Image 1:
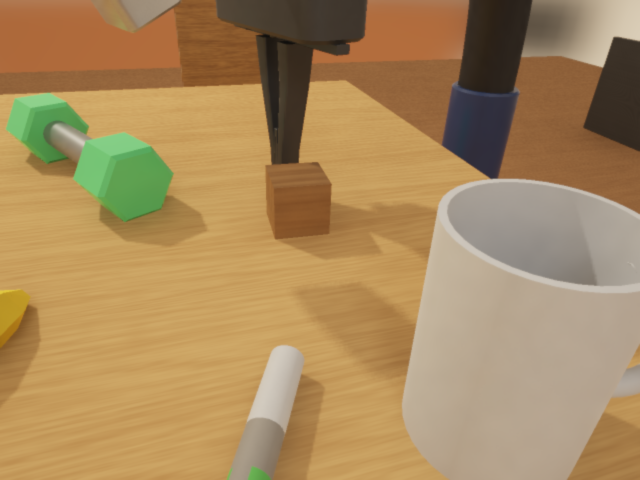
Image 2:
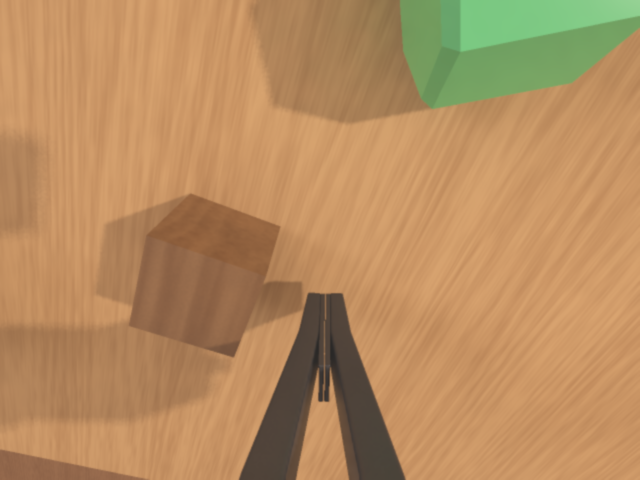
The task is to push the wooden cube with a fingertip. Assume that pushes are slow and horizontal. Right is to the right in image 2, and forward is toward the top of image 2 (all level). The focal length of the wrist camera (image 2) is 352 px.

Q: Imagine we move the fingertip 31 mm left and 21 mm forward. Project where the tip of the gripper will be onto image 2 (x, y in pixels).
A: (245, 265)

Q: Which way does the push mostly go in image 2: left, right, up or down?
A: left

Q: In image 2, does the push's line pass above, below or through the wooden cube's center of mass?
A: Above it

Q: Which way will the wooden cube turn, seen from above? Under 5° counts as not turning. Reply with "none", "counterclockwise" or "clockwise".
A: counterclockwise
